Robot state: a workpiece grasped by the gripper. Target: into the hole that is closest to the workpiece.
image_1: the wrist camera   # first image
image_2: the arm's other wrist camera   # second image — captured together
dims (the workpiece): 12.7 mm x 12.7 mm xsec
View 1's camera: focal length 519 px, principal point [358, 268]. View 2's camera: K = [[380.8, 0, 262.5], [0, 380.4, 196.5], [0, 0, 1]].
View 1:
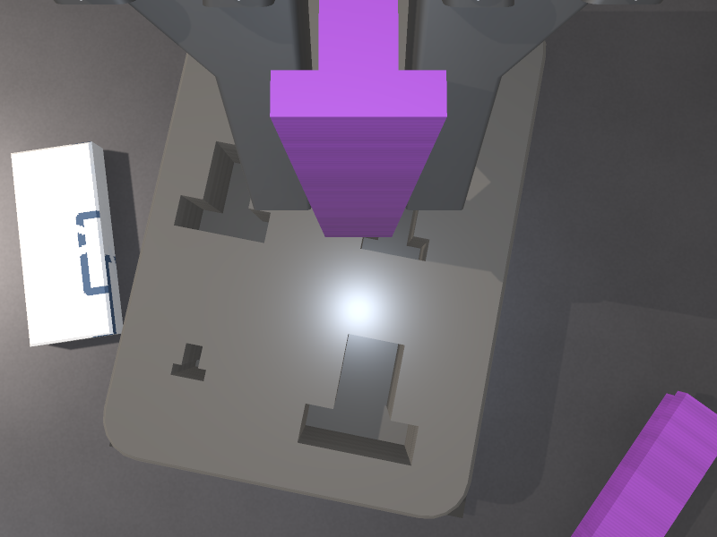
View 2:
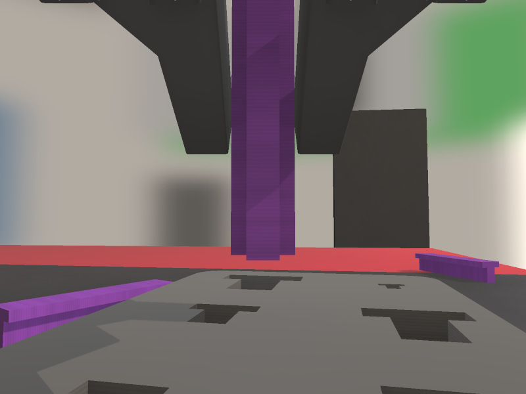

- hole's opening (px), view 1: [399, 222]
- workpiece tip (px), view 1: [358, 204]
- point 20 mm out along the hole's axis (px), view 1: [408, 203]
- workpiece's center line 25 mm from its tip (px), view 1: [358, 168]
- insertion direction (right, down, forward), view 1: [0.00, 0.08, 1.00]
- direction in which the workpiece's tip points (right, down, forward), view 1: [0.00, 0.08, 1.00]
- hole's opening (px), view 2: [218, 313]
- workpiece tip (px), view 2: [262, 256]
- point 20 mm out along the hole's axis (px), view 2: [218, 209]
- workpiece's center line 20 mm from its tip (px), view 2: [262, 152]
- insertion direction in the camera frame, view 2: [0.00, 1.00, -0.06]
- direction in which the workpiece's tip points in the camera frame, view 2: [0.00, 1.00, -0.06]
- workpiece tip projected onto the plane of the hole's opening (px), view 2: [262, 315]
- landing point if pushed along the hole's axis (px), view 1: [358, 214]
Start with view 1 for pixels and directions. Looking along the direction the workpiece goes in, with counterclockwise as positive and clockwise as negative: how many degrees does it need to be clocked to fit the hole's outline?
-11°
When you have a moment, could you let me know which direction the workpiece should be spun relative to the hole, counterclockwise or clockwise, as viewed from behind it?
Clockwise
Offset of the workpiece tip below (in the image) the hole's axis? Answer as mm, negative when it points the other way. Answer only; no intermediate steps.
-1.8
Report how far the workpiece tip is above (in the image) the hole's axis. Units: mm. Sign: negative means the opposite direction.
1.8
